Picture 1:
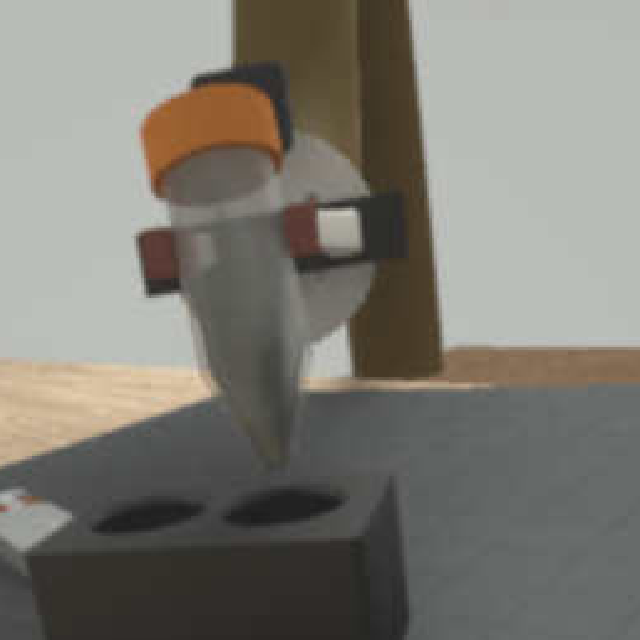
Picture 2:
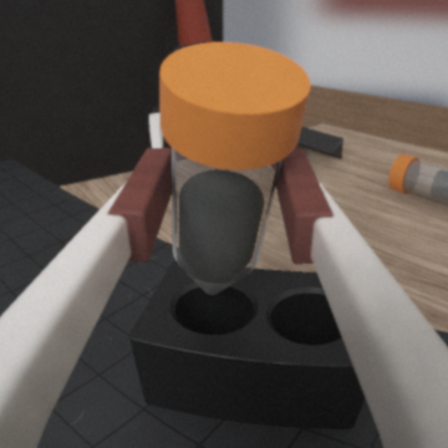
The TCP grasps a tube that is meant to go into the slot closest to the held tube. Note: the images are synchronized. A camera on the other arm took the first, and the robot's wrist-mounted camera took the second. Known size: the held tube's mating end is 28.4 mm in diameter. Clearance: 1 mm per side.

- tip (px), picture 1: (277, 465)
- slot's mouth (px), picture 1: (281, 504)
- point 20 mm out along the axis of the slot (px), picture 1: (269, 426)
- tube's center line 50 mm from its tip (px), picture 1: (237, 272)
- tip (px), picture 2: (212, 286)
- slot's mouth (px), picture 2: (214, 305)
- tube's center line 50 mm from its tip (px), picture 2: (222, 196)
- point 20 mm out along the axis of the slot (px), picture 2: (212, 264)
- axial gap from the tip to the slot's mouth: 9.9 mm
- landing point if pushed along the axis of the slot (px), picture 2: (212, 305)
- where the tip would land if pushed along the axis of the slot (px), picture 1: (283, 503)
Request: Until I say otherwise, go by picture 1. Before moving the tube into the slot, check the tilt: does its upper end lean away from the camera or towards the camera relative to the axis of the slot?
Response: away
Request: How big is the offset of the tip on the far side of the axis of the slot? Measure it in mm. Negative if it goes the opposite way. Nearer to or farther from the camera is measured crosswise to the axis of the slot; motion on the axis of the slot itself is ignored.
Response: 0.5
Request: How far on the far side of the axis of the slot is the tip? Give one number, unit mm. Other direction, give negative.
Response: 0.5
